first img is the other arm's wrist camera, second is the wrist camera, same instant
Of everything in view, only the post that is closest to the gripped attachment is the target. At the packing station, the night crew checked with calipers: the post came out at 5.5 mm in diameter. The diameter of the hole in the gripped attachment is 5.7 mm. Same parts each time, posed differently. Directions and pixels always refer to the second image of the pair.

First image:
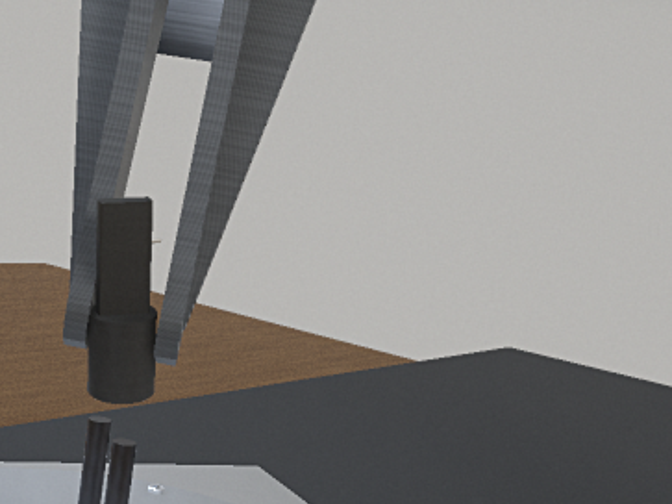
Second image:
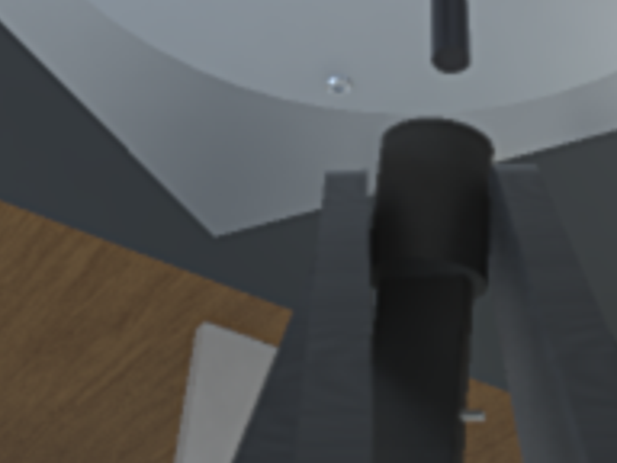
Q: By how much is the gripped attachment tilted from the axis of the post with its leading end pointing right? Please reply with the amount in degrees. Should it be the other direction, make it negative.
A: +5
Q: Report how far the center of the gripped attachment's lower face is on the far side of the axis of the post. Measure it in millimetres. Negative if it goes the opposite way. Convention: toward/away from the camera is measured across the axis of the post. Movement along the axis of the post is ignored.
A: +2.9
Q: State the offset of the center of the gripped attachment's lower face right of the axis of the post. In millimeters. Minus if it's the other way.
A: -2.1
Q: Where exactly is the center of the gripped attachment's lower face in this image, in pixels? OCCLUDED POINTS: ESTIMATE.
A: [437, 144]
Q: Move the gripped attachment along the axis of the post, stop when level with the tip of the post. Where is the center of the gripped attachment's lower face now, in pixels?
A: [436, 75]

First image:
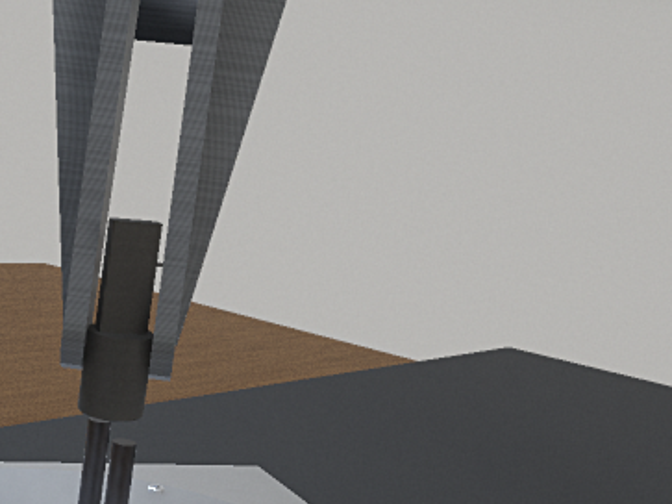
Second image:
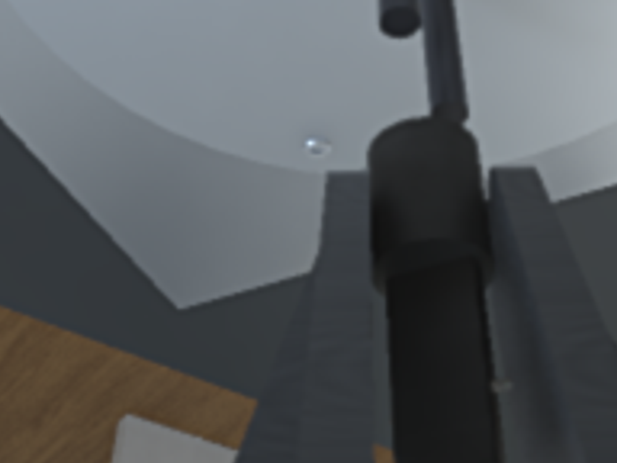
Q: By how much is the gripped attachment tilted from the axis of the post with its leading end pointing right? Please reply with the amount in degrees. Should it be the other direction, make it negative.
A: 0
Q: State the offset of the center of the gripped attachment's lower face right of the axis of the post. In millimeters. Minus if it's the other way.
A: -4.0
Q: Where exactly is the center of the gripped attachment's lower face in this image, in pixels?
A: [422, 152]
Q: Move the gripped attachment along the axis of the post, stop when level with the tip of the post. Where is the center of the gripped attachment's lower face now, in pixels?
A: [420, 116]

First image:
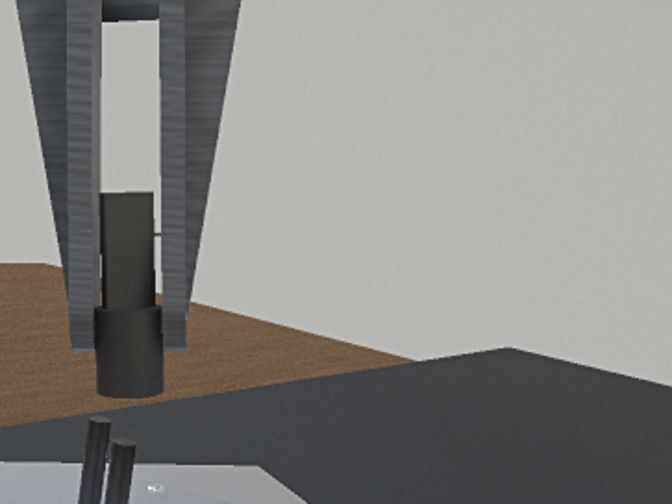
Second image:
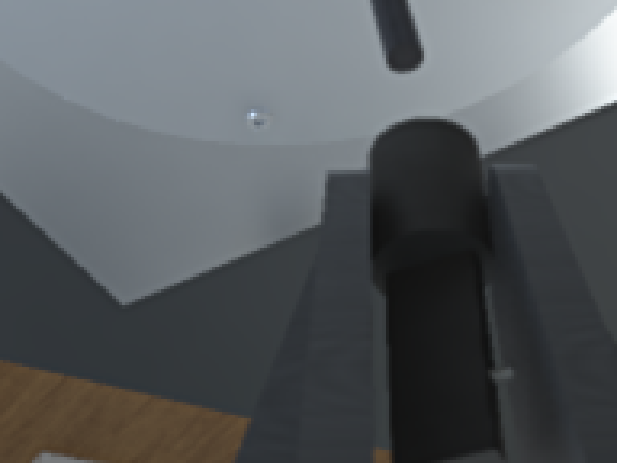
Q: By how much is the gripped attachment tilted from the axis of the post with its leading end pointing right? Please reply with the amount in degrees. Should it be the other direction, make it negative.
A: +8
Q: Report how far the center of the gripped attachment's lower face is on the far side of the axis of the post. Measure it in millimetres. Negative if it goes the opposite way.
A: +5.6
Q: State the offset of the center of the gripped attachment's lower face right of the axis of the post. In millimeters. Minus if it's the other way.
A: -1.2
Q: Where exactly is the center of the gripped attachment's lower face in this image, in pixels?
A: [424, 156]
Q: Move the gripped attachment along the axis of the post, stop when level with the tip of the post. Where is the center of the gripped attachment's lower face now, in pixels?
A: [405, 88]

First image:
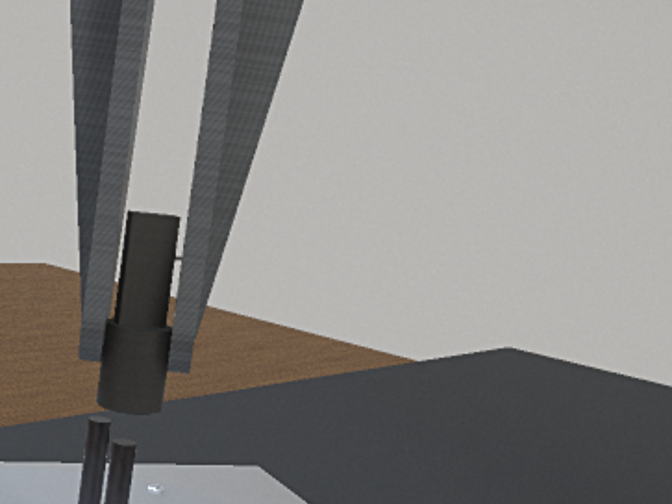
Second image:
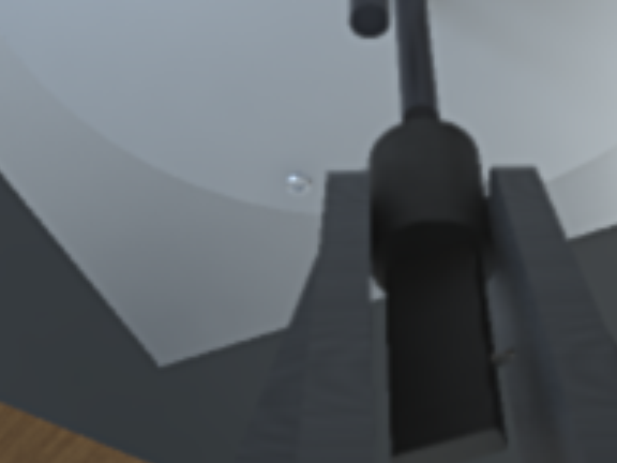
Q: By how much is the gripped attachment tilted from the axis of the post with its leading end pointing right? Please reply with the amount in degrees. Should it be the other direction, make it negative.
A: 0
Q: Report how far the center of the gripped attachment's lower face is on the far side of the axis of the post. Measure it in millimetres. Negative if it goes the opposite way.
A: 0.0
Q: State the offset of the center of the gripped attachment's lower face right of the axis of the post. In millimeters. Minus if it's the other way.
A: 0.0
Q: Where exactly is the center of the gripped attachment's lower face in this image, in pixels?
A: [424, 160]
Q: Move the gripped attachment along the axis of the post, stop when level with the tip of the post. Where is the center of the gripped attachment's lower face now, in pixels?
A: [420, 120]
